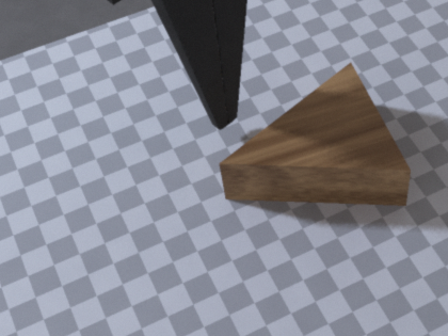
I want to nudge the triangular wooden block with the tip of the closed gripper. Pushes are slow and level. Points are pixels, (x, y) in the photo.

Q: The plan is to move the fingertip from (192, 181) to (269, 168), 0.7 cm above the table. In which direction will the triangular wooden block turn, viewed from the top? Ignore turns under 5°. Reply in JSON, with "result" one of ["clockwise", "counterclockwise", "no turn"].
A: {"result": "counterclockwise"}
